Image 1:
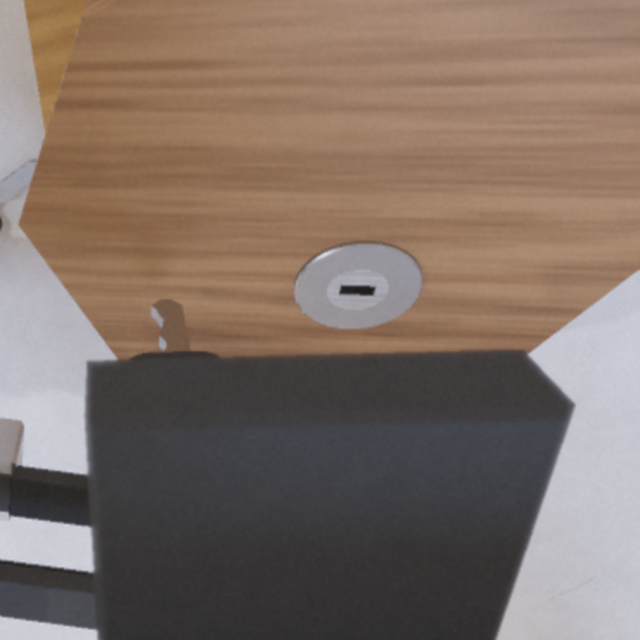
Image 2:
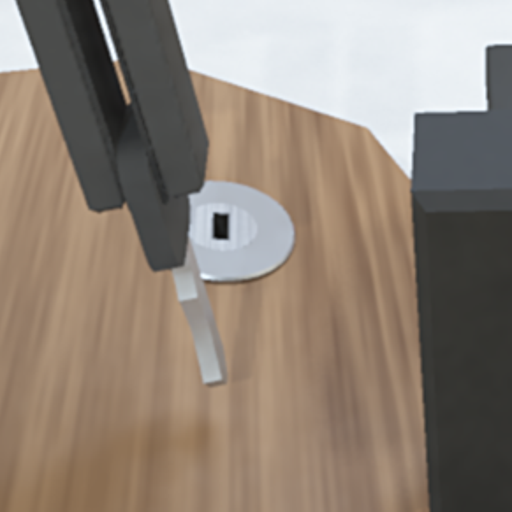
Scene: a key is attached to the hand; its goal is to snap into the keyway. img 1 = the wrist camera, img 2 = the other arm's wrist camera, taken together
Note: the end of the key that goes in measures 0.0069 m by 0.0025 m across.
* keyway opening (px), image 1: [357, 290]
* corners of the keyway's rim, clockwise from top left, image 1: [340, 284], [376, 285], [373, 295], [338, 294]
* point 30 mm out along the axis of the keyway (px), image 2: [242, 88]
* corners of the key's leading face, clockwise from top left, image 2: [210, 378], [227, 374], [227, 384], [209, 387]
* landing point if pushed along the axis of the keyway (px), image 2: [213, 412]
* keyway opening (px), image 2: [220, 226]
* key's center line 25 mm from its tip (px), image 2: [173, 238]
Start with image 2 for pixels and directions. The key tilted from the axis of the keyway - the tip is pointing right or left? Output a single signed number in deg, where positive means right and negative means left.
21
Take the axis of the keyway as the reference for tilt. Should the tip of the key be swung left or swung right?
It should be swung left.
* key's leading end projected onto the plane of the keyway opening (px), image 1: [167, 282]
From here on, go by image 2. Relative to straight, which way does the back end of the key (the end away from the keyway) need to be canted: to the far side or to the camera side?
Camera side
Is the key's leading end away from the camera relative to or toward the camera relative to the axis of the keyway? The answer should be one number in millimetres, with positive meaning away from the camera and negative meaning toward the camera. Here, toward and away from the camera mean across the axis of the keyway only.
-42.0
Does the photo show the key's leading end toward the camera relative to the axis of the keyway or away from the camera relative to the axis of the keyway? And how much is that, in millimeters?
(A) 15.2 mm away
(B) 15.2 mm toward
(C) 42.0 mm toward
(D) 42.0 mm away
C
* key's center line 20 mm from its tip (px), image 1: [172, 348]
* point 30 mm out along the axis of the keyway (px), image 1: [370, 399]
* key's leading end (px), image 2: [218, 381]
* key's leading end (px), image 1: [165, 303]
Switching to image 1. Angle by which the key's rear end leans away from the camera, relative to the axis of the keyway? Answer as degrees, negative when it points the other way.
-20
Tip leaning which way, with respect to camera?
Away from the camera.
